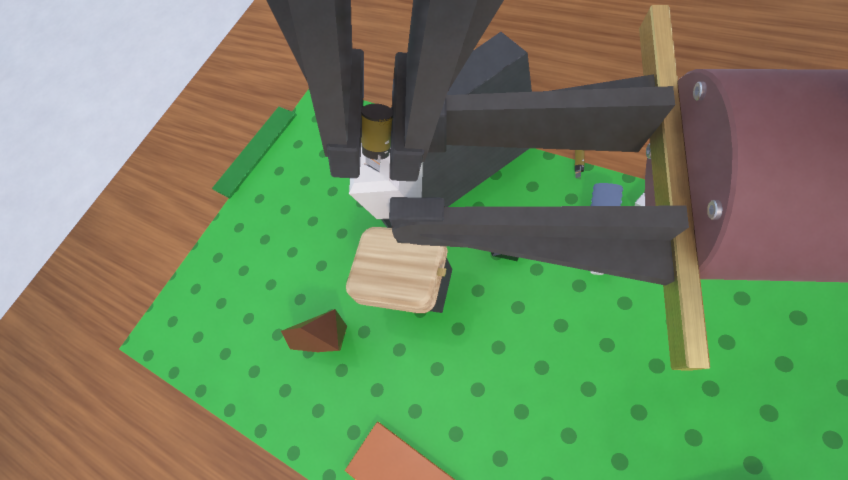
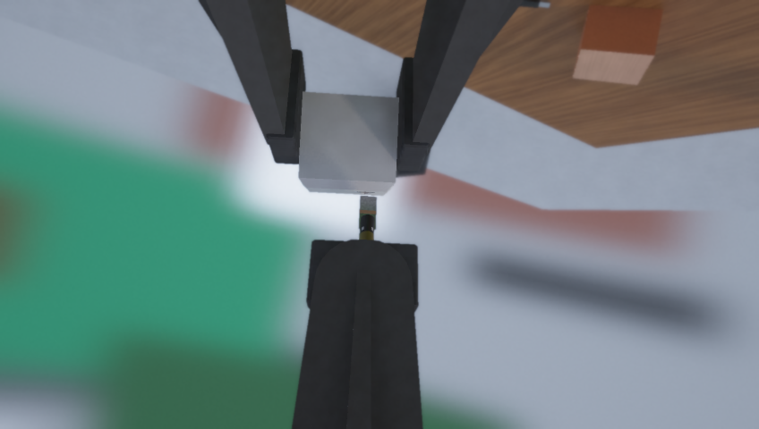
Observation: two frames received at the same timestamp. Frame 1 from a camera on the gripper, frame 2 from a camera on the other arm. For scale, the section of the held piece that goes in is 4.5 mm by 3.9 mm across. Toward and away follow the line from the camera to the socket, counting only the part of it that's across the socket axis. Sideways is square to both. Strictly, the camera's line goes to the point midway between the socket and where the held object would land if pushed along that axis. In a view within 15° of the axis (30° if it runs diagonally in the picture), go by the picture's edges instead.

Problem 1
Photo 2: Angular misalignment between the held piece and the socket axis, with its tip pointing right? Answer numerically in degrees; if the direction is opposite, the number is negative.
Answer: -0.2
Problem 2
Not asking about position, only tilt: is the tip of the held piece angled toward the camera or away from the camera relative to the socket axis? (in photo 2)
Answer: away
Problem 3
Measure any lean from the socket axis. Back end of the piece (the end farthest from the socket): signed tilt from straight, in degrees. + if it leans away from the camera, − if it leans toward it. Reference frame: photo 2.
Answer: -21.3°
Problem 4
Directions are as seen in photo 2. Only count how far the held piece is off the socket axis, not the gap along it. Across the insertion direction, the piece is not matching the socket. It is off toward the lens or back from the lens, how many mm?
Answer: Toward the lens, 0.8 mm.
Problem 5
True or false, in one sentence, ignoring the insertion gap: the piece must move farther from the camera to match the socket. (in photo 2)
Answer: True, it must move farther from the camera.
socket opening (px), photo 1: [374, 163]
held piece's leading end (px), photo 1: [375, 163]
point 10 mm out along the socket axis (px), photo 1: [360, 146]
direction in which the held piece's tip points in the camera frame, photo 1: [-0.10, 0.29, 0.95]
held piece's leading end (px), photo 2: [368, 198]
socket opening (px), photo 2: [364, 192]
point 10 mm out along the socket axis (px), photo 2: [363, 230]
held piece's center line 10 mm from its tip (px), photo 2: [366, 233]
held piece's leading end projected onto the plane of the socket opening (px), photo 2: [368, 192]
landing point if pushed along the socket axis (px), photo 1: [377, 165]
